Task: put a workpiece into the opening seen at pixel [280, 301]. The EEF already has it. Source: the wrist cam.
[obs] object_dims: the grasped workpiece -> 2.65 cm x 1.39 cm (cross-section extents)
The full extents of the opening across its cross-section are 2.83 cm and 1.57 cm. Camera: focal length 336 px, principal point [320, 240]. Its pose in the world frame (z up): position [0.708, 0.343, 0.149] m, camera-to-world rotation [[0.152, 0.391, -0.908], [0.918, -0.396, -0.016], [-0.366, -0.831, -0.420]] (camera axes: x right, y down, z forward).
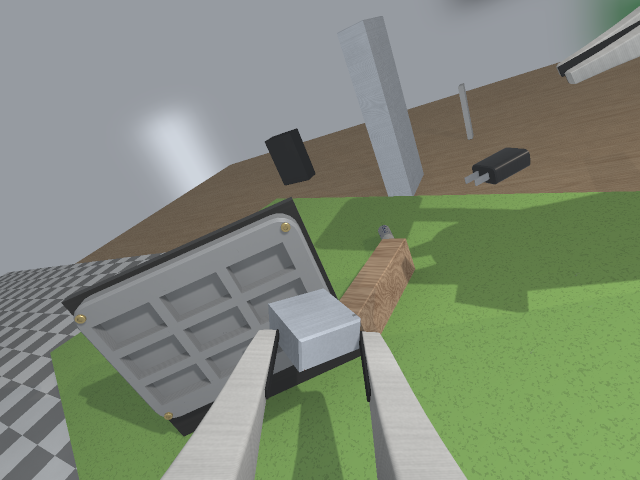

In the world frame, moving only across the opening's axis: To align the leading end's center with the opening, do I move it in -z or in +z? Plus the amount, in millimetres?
3.9 mm -z
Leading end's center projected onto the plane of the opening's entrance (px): [292, 288]
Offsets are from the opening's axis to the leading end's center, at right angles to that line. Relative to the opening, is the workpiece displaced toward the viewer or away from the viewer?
Toward the viewer
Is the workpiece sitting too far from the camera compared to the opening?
No
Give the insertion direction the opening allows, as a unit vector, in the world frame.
[-1.00, -0.04, 0.00]
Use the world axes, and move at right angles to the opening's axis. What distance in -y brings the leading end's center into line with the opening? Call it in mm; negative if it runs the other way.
8.3
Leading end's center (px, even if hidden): [296, 308]
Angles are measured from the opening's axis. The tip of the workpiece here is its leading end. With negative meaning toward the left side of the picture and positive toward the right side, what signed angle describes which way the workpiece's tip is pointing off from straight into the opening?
-19.6°
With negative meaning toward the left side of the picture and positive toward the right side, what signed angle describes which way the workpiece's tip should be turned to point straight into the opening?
+19.6°
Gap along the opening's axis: 17.5 mm
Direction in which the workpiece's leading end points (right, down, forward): [-0.50, -0.29, 0.81]
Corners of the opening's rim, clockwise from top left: [246, 301], [300, 277], [312, 301], [260, 325]
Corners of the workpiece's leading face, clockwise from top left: [269, 304], [321, 289], [321, 313], [270, 329]
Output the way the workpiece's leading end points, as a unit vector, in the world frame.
[-0.93, -0.36, 0.08]
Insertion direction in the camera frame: [-0.19, -0.38, 0.91]
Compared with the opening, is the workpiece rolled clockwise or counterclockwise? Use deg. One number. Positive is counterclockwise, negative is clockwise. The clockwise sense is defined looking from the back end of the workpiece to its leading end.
-22.7
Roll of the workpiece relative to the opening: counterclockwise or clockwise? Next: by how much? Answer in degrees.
22.7 deg clockwise
